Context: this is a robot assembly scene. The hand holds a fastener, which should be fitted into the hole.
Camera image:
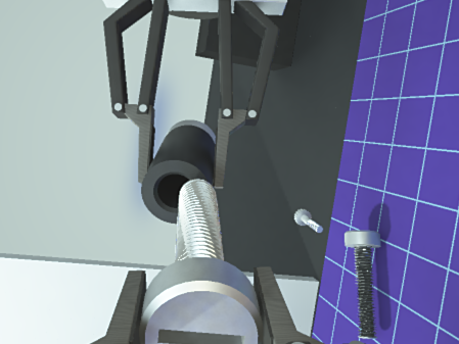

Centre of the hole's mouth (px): (175, 192)
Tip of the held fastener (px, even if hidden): (197, 195)
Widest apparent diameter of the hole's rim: 38 px
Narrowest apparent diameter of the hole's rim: 34 px
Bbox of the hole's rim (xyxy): [156, 175, 194, 209]
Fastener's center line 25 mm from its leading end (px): (198, 215)
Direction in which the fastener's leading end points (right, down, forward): [-0.01, -0.29, 0.96]
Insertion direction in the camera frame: [0.09, -0.33, 0.94]
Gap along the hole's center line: 3.0 mm
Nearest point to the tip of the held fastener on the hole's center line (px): (174, 195)
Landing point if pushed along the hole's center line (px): (198, 193)
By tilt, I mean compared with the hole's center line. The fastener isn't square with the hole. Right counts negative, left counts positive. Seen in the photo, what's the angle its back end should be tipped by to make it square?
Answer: 5°
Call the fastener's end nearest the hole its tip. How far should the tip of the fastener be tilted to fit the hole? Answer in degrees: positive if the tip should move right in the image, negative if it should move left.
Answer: +5°
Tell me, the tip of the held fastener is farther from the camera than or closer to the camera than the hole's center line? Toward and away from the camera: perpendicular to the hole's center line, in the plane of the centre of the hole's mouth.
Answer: Closer
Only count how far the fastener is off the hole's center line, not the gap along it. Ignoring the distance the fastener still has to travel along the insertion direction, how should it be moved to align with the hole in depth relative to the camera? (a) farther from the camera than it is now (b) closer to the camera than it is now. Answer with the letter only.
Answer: a
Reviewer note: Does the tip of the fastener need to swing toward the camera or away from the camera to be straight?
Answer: The tip needs to swing 3° toward the camera.
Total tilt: 6°
